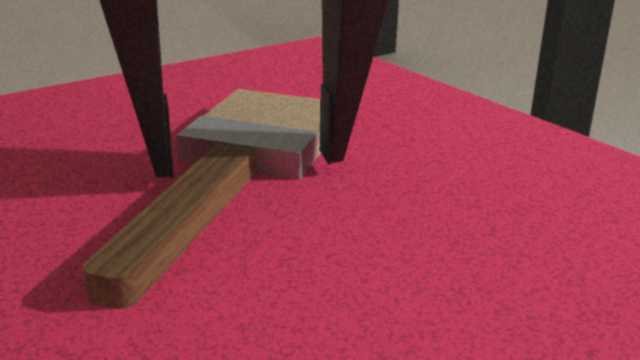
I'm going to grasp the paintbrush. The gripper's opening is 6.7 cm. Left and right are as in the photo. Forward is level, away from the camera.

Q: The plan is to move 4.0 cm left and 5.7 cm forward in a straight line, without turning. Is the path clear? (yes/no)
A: no
